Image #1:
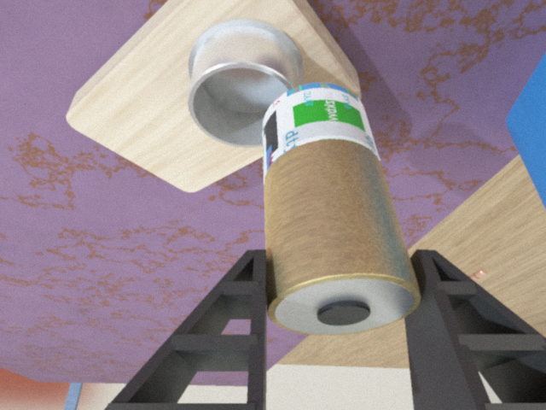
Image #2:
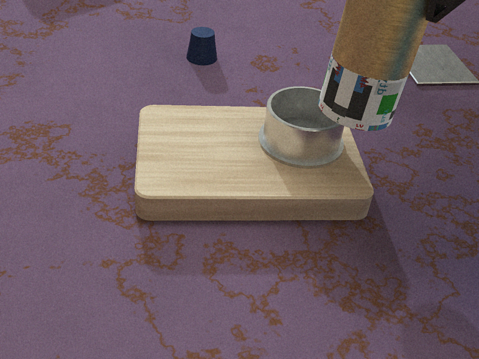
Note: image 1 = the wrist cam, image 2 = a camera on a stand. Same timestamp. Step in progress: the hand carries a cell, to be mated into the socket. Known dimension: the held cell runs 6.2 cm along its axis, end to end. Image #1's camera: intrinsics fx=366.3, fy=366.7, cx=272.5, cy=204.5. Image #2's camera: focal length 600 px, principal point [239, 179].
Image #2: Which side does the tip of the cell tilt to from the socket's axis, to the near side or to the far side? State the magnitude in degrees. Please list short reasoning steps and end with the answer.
If it were straight, the cell would be seen about 58° from end-on
It's seen about 63° from end-on
Its rear end leans 63 - 58 = 5° to the far side, so its tip points to the near side
Answer: Near side, 5°

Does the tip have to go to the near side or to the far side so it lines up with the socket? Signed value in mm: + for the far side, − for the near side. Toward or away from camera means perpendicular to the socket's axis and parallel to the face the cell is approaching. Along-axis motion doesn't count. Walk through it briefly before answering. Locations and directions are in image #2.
Image #2: tip at [354, 111], socket at [307, 107]
Image #1: tip at [313, 127], socket at [244, 111]
Let g be the gap along the axis, d the offset away from image #2's camera, and s the offset to the right in image #2
s ≈ 21.2 mm
In image #2 it looks 1.8 mm out along the axis: 0.85 g + 0.53 d - 0.02 s = 1.8
In image #1 it looks 3.2 mm out along the axis: 0.69 g - 0.65 d - 0.33 s = 3.2
Solving: g = 7.5 mm, d = -7.8 mm
Answer: +7.8

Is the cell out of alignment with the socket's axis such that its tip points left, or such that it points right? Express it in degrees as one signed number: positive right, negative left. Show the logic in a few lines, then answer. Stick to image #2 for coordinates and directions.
Tip at [354, 111]
30 mm back along its center line: [374, 48]
If it were straight, that would be at [369, 49]
The difference has a component of 5.1 px right
At about 2.48 px/mm, that's 5.1 / 2.48 = 2.1 mm
Its rear end leans asin(2.1 / 30) = 4° that way, so its tip points left
Answer: -4
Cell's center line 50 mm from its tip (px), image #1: [335, 265]
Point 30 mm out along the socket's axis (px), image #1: [240, 184]
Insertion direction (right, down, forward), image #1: [0.00, -0.84, 0.54]
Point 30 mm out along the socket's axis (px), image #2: [317, 48]
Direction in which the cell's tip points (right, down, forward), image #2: [-0.16, 0.79, 0.59]
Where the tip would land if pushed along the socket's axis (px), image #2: [351, 125]
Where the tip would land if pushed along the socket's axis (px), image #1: [312, 110]

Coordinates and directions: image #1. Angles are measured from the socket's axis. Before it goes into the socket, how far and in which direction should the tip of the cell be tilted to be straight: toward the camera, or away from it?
6° toward the camera

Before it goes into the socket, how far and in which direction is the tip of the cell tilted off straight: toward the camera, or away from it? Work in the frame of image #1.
6° away from the camera
